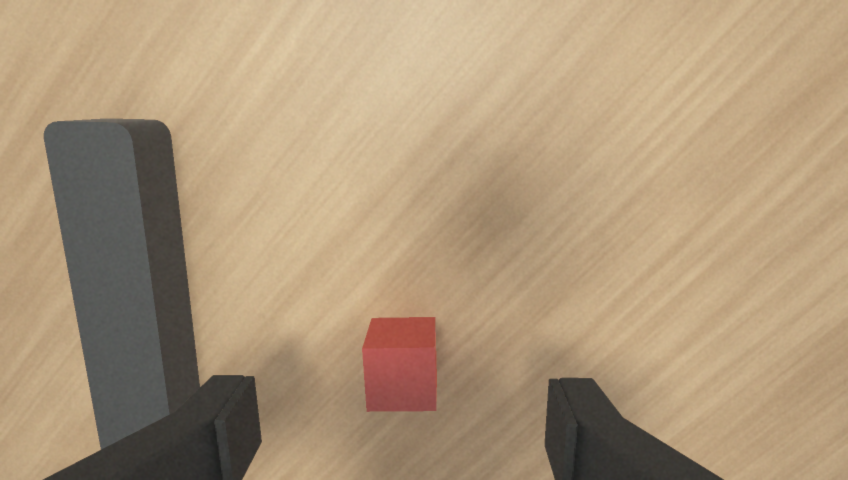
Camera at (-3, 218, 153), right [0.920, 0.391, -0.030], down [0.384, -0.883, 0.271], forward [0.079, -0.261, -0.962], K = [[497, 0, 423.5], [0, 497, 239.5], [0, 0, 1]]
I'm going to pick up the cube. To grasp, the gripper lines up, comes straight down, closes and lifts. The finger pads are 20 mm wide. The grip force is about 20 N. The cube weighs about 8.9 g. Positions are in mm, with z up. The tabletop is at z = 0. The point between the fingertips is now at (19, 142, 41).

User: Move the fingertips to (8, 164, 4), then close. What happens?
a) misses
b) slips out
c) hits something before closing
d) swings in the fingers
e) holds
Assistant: a

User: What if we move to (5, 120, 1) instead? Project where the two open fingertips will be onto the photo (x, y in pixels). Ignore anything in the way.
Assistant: (240, 378) and (455, 380)

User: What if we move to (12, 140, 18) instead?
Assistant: (261, 364) and (507, 366)

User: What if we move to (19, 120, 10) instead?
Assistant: (271, 405) and (496, 408)

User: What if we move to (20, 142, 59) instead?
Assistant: (235, 462) and (566, 467)

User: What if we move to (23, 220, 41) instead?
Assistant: (380, 139) and (722, 137)
